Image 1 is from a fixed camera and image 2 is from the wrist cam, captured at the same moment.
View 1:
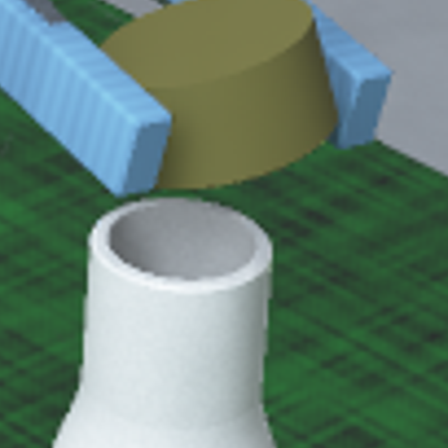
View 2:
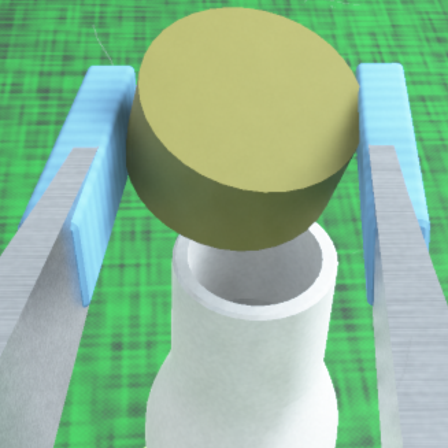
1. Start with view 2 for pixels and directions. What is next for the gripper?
Tilt the grasped cap's rear end 10° to the left and 15° away from the viewer, pivoting on its bottom. Move the grasped cap 4.1 mm to the right and 2.8 mm toward the viewer. Then slide it straight on.
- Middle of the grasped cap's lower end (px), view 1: [229, 139]
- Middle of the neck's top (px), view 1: [181, 241]
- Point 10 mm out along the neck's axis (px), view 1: [186, 170]
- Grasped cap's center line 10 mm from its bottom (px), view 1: [209, 65]
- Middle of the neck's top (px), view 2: [255, 254]
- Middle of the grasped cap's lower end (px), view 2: [231, 158]
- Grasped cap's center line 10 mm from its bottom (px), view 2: [247, 112]
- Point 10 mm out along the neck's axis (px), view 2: [260, 200]
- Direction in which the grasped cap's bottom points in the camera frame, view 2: [-0.26, 0.59, 0.76]
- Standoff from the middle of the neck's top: 14.4 mm
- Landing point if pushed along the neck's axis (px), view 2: [226, 238]
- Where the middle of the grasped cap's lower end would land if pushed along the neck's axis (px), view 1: [221, 242]

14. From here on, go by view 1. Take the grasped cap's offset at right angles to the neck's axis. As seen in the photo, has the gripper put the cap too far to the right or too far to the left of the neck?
It has put it too far to the right.

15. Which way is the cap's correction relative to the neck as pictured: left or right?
Left

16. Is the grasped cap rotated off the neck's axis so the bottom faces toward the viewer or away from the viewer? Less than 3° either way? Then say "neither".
Toward

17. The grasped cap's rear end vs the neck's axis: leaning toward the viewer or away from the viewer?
Away
